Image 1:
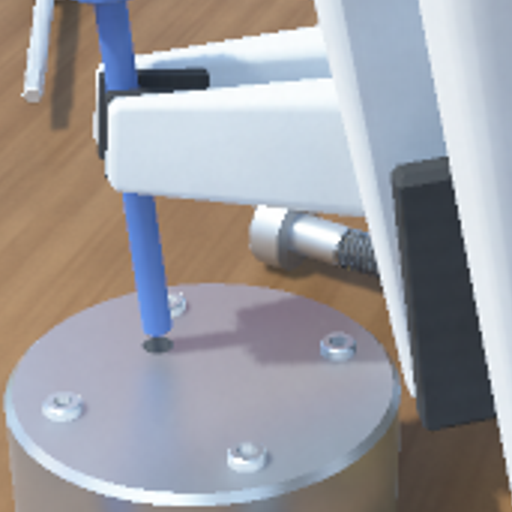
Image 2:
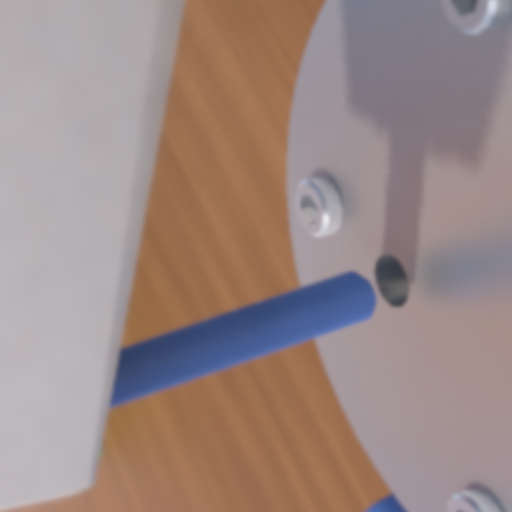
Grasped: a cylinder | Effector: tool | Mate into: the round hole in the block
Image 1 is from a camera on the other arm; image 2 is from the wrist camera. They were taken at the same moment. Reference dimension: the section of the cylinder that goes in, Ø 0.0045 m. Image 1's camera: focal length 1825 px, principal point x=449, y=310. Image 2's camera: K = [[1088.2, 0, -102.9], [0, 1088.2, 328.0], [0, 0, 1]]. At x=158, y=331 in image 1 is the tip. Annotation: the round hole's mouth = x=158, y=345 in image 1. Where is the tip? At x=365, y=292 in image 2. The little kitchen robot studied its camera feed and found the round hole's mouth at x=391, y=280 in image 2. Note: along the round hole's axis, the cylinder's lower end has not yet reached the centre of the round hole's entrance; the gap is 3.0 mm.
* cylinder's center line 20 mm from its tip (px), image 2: x=150, y=366
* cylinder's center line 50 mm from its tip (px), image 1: x=113, y=24
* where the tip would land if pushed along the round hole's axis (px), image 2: x=396, y=284
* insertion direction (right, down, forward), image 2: [0.96, -0.24, 0.13]
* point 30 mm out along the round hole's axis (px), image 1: x=149, y=168
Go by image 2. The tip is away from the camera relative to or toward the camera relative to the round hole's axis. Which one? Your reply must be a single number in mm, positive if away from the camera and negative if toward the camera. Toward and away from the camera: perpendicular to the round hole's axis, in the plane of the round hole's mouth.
-0.6
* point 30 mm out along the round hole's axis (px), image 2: x=65, y=366
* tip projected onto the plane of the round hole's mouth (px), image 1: x=158, y=347
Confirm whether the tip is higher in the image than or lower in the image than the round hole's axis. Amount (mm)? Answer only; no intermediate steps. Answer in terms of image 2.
lower, 0.4 mm
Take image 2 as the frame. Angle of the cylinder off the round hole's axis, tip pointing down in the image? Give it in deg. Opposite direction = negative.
-4
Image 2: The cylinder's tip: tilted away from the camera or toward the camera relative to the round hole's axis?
toward
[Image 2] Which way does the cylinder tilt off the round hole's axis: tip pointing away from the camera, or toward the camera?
toward
